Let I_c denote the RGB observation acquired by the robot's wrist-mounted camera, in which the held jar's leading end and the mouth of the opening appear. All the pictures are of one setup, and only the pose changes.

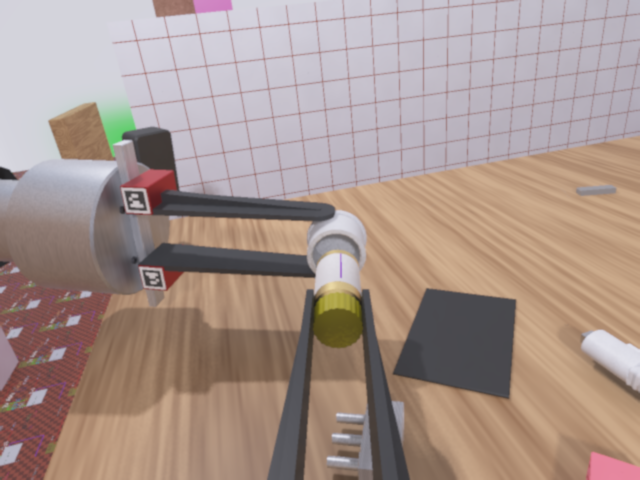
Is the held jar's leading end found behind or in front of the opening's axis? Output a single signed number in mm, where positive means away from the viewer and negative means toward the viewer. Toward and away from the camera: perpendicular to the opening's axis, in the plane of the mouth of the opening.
+2
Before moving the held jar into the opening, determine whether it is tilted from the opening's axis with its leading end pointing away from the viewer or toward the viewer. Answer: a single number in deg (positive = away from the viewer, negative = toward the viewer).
0

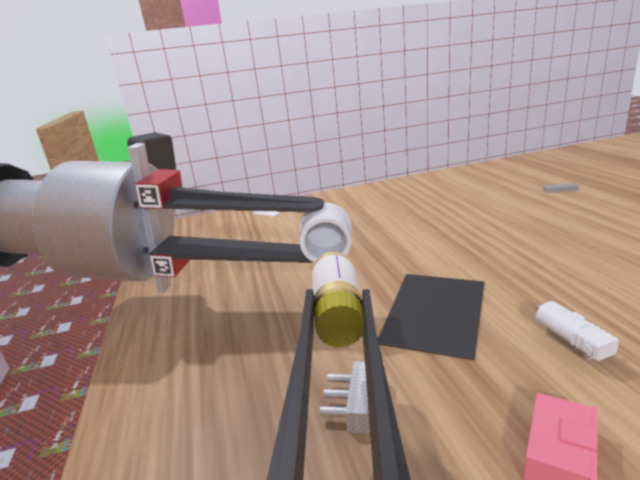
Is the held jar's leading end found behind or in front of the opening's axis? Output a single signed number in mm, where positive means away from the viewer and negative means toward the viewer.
-5
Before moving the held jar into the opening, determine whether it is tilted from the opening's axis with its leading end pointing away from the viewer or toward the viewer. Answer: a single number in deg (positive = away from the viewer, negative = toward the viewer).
+2

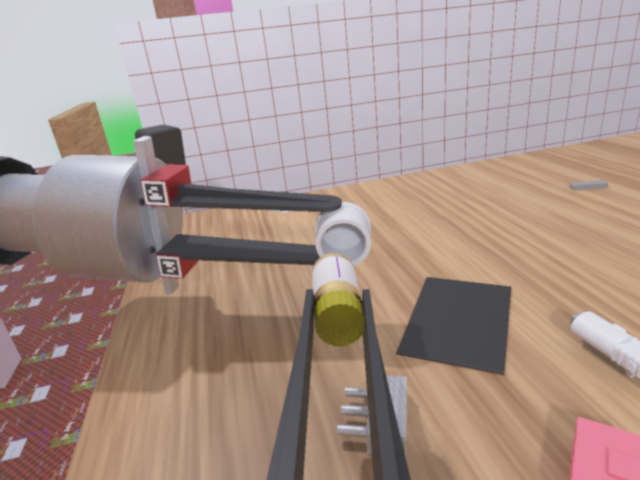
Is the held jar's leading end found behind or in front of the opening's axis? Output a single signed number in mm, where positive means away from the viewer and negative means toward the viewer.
+2
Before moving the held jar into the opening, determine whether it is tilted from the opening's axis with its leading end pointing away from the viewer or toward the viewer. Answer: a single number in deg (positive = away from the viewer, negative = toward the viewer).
+4

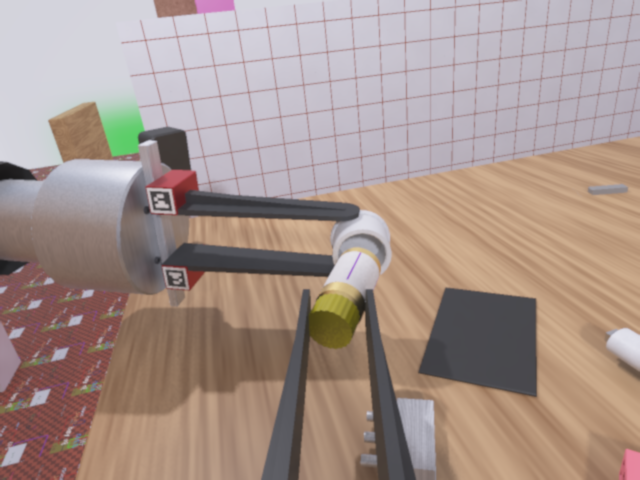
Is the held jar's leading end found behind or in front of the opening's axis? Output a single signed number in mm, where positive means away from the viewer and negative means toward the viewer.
-2
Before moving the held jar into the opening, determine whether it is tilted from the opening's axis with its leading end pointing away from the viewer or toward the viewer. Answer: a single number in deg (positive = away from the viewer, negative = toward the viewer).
-3

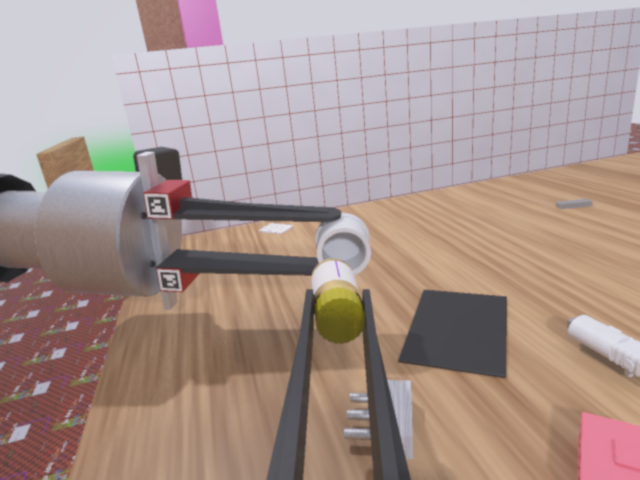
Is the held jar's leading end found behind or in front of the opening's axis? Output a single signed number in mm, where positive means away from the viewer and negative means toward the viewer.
0
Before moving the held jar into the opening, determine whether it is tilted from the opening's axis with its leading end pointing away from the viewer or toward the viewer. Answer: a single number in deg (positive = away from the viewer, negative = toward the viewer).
+6
